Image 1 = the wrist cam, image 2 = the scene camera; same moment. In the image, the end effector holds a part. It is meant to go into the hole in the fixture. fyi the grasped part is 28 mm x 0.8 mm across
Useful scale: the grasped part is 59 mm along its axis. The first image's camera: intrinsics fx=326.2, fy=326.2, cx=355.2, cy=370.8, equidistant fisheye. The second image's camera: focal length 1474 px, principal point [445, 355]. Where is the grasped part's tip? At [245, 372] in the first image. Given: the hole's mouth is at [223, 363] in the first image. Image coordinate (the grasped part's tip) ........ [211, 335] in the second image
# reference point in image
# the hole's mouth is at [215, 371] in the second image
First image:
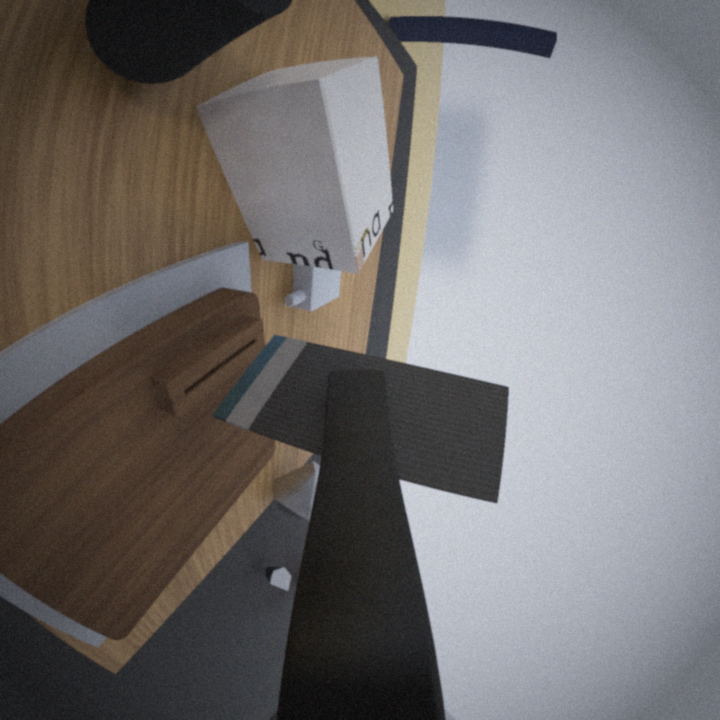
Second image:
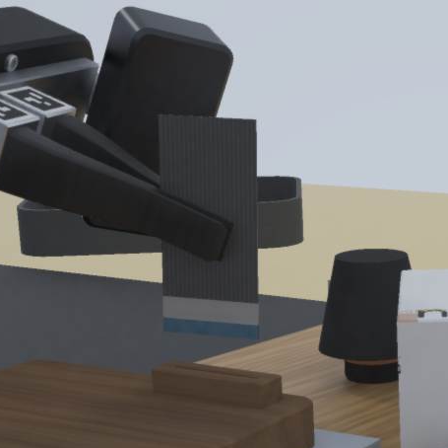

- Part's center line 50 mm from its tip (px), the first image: [460, 428]
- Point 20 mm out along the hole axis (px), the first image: [286, 385]
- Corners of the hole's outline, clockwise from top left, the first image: [185, 390], [255, 338], [256, 342], [186, 395]
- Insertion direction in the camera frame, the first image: [-0.92, -0.26, 0.29]
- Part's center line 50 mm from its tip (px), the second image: [207, 152]
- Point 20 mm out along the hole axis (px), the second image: [211, 300]
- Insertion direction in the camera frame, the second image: [0.02, 0.97, 0.26]
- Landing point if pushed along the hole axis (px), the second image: [213, 369]
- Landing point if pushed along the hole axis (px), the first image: [217, 362]

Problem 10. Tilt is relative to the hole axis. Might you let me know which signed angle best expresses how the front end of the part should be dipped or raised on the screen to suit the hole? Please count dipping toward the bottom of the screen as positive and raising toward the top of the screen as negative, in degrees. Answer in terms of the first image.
-2°

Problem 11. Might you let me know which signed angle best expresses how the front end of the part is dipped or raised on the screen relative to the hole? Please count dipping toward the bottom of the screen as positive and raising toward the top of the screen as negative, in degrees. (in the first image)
+2°

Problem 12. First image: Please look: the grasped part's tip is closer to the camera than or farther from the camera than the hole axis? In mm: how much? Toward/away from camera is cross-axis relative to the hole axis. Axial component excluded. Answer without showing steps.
Closer, 3 mm

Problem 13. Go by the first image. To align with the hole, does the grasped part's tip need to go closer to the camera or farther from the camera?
Farther

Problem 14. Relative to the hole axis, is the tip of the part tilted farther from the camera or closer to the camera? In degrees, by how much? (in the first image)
0°

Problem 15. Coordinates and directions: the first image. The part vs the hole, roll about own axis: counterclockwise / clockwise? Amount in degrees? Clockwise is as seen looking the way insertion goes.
Counterclockwise, 13°

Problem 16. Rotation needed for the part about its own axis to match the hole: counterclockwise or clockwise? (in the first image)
Clockwise
